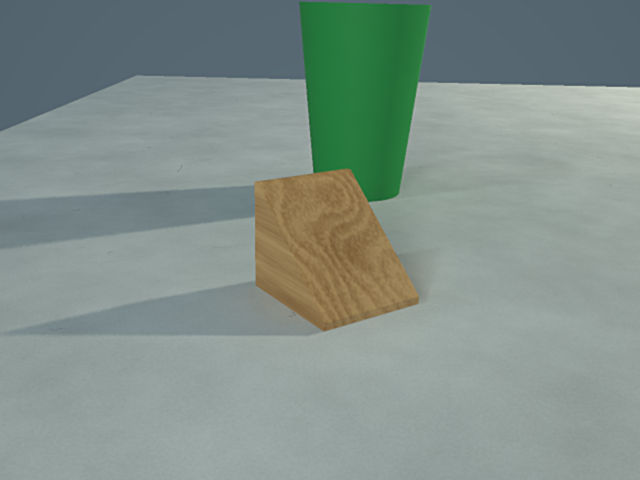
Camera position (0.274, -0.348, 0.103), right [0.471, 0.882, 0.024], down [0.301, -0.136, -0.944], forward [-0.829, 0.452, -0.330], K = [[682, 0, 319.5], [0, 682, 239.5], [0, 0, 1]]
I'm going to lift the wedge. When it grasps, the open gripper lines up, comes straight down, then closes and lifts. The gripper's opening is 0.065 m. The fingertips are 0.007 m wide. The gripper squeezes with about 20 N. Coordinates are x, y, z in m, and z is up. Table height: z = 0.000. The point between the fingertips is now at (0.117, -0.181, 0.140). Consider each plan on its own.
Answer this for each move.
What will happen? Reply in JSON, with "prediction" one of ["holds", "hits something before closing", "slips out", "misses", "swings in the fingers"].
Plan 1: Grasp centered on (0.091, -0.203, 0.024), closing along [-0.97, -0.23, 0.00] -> {"prediction": "hits something before closing"}
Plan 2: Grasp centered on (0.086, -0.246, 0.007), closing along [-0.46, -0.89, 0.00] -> {"prediction": "slips out"}
